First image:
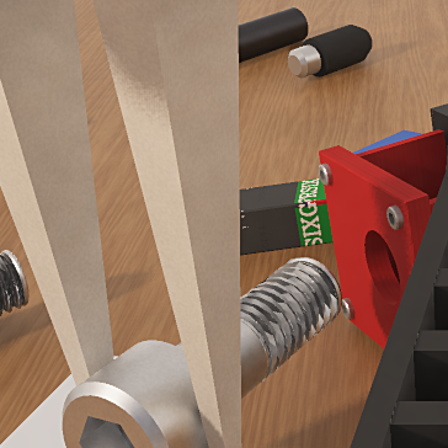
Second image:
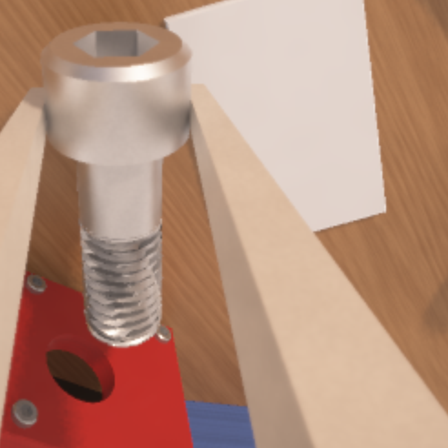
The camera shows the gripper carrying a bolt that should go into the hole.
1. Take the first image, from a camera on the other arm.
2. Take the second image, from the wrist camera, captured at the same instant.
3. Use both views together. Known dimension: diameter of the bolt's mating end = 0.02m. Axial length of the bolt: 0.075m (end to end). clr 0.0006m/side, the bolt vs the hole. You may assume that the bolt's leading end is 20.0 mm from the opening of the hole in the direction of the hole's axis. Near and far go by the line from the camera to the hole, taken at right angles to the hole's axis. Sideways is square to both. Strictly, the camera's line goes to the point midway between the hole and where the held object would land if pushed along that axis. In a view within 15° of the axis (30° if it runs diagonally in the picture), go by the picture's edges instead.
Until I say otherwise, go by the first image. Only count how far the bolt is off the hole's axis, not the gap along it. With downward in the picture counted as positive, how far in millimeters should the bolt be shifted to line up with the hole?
+0.6 mm
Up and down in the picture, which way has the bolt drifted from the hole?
Up
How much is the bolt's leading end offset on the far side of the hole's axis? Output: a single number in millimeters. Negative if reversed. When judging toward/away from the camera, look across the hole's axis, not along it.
+1.2
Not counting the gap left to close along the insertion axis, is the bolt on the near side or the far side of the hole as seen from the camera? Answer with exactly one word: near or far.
far
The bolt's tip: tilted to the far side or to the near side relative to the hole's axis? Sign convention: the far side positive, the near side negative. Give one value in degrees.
+29
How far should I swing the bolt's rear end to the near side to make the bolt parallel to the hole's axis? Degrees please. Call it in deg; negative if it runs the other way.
-29
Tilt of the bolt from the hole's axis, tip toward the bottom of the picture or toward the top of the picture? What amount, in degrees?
up, 14 degrees
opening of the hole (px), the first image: (382, 267)
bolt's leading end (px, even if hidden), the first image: (313, 289)
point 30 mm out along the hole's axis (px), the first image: (279, 303)
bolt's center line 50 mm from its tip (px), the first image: (189, 388)
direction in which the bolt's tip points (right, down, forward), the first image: [0.44, -0.31, 0.84]
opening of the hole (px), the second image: (81, 367)
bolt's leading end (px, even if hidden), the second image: (123, 319)
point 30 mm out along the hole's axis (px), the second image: (139, 290)
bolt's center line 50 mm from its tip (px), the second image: (119, 151)
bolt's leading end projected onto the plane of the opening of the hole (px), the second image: (85, 368)
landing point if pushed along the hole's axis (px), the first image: (379, 265)
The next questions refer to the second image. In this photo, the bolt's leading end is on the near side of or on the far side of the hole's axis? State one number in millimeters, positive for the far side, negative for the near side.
+0.6
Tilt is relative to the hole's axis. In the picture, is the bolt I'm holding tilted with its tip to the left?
No
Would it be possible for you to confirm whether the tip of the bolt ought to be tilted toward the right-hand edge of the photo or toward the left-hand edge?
It ought to be tilted toward the left-hand edge.
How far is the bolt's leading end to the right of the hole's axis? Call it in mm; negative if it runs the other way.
+1.2
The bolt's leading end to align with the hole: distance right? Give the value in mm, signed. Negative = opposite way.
-1.2
